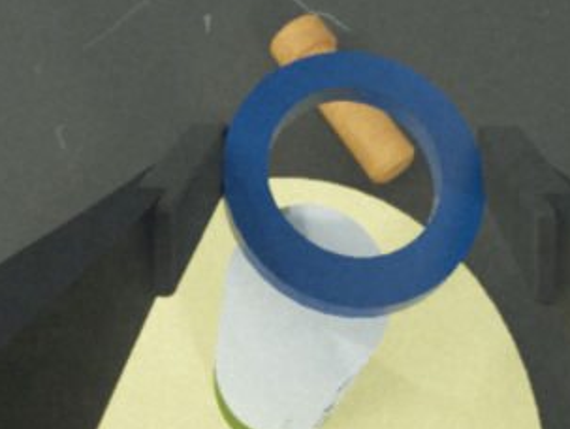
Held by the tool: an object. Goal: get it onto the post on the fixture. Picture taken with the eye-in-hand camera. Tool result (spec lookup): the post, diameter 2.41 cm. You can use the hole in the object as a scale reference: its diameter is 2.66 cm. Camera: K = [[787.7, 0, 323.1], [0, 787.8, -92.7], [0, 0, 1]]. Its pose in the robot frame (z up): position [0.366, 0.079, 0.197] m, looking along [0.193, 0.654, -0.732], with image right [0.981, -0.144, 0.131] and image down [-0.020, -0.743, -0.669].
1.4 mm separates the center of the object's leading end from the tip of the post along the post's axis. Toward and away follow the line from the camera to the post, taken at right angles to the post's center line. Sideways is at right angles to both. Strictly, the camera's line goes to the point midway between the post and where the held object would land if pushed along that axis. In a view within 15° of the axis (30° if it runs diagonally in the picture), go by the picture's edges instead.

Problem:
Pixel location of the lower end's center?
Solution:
[350, 179]
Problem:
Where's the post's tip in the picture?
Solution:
[308, 287]
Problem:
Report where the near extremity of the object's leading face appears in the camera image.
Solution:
[303, 306]
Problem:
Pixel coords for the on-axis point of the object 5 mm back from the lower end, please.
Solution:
[355, 165]
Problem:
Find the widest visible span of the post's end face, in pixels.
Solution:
180 px
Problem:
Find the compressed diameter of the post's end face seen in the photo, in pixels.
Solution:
166 px
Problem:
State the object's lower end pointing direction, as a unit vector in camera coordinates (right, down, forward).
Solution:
[-0.13, 0.67, 0.73]
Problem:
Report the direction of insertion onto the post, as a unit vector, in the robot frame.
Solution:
[0.00, 0.00, -1.00]
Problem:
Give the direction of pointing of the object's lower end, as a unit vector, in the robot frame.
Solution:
[0.00, 0.00, -1.00]
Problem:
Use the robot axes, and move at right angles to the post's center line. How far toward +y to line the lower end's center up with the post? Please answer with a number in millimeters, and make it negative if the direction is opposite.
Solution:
-14.6
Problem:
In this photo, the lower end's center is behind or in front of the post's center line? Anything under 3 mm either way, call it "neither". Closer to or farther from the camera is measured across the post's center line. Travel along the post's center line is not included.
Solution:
behind
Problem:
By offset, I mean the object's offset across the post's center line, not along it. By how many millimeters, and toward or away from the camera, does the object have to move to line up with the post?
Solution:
16.8 mm toward the camera.
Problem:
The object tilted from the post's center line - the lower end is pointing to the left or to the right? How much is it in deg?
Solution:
0°
